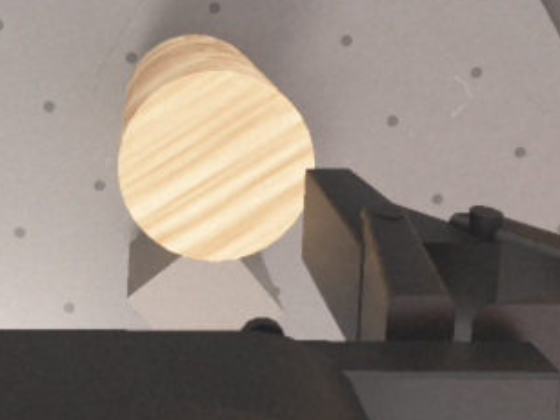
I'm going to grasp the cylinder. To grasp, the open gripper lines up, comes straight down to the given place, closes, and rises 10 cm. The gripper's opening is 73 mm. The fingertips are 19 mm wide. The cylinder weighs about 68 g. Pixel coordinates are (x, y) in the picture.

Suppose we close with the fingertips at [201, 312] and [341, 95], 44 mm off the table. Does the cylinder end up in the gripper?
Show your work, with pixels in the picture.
Way in: clear.
The fingers overlap it by 19 mm from their tips.
They meet a corner or a slope.
That's too steep for friction to hold.
Answer: No.
